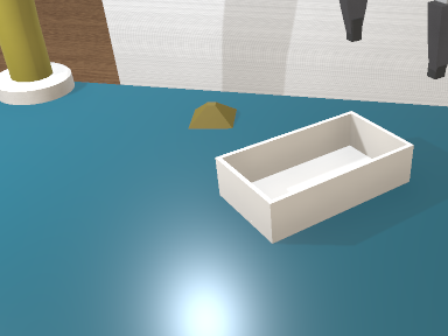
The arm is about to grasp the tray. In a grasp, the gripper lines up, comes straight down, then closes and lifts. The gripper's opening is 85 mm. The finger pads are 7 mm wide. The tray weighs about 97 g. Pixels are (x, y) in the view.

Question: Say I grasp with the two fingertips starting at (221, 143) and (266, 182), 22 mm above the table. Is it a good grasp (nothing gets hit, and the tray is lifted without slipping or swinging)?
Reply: Yes
